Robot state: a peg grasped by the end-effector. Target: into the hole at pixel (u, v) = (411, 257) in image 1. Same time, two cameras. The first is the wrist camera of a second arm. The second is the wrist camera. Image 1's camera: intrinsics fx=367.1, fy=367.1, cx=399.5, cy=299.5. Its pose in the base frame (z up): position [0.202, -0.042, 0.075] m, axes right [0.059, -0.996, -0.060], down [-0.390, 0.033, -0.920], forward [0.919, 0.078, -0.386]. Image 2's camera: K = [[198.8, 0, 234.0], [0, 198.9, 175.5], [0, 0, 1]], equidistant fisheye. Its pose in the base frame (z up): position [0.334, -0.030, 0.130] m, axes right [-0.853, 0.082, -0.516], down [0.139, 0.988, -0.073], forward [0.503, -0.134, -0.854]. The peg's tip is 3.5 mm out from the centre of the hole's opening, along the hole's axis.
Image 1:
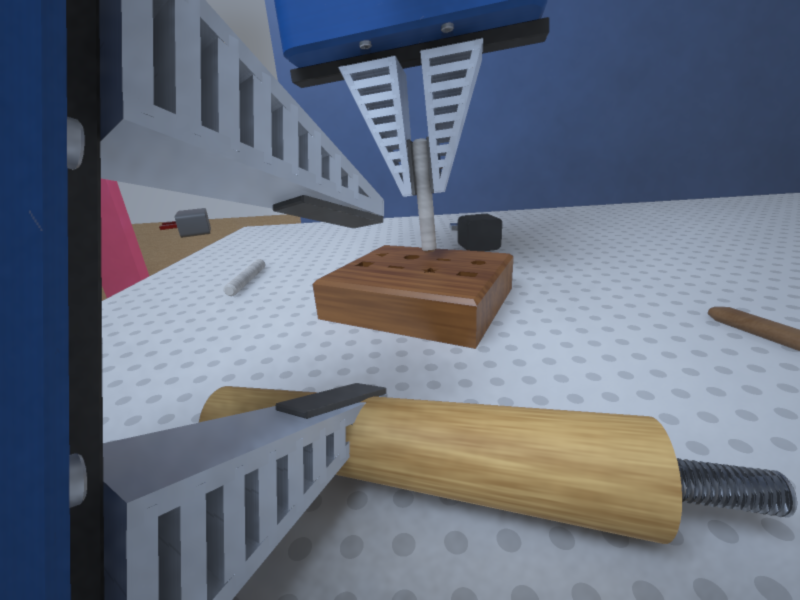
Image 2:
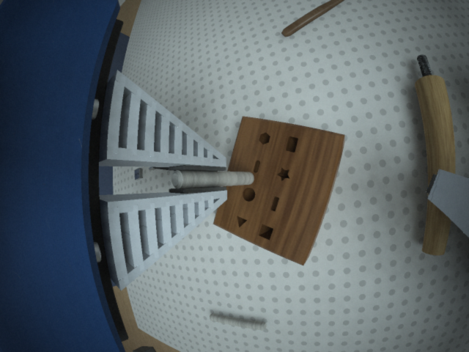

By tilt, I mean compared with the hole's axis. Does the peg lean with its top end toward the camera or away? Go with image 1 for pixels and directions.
away
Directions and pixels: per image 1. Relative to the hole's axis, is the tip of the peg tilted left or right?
right
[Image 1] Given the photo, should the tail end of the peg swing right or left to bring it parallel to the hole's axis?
right
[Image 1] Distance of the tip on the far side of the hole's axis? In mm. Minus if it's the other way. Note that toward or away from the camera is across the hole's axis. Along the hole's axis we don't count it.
-3.6
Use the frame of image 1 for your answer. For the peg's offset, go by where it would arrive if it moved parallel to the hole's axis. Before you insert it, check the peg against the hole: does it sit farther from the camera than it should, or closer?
Closer
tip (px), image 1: [429, 251]
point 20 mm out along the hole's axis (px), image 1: [409, 219]
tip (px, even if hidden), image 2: [249, 178]
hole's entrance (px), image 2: [248, 194]
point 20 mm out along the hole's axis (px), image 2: [231, 194]
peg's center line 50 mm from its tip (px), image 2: [181, 179]
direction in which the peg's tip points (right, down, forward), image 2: [0.61, 0.00, 0.79]
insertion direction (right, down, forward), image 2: [0.52, 0.07, 0.85]
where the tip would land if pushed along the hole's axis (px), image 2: [252, 178]
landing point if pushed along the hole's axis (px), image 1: [429, 258]
